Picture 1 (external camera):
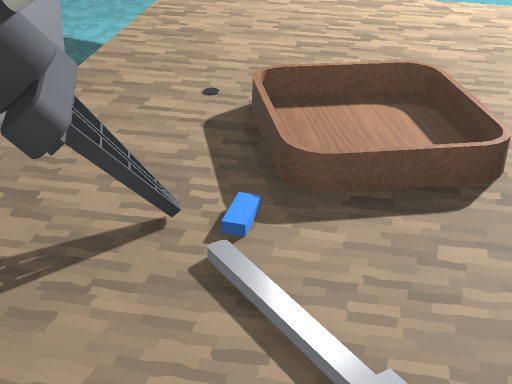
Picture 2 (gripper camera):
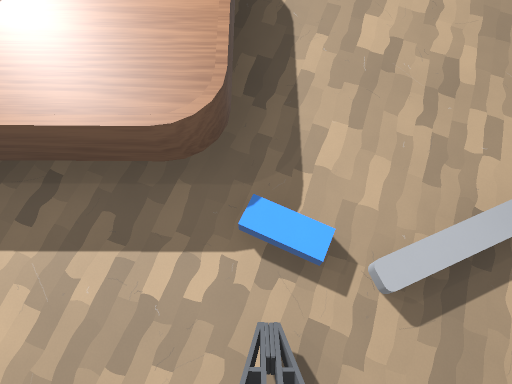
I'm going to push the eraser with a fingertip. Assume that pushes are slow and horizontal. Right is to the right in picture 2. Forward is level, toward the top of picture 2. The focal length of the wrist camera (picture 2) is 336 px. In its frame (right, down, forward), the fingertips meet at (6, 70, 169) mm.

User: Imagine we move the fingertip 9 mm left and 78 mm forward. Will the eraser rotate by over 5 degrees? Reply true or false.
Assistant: true

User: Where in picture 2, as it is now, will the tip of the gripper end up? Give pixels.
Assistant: (250, 189)

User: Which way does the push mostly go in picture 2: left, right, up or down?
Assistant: up

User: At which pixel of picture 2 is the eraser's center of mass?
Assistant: (285, 229)

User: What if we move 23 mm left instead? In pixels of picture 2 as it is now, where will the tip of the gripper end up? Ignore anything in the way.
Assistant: (222, 330)
